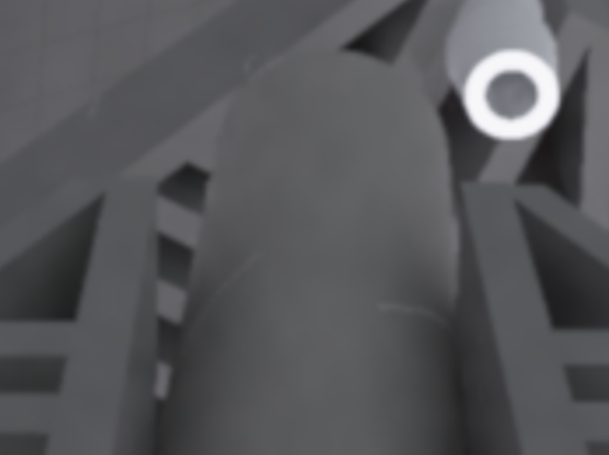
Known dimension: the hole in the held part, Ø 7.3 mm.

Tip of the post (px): [511, 94]
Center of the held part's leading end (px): [332, 157]
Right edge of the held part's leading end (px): [446, 141]
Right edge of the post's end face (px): [556, 87]

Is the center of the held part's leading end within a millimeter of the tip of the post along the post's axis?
No
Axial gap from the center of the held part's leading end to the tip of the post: 7.4 mm
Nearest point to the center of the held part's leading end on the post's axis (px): [528, 153]

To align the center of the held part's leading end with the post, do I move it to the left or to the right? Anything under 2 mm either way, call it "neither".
Right

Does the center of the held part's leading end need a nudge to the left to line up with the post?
No

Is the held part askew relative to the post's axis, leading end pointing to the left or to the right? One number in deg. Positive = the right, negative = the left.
3

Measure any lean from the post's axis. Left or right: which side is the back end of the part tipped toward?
Left

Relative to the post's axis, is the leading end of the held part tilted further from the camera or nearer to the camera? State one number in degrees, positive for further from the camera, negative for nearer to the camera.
1
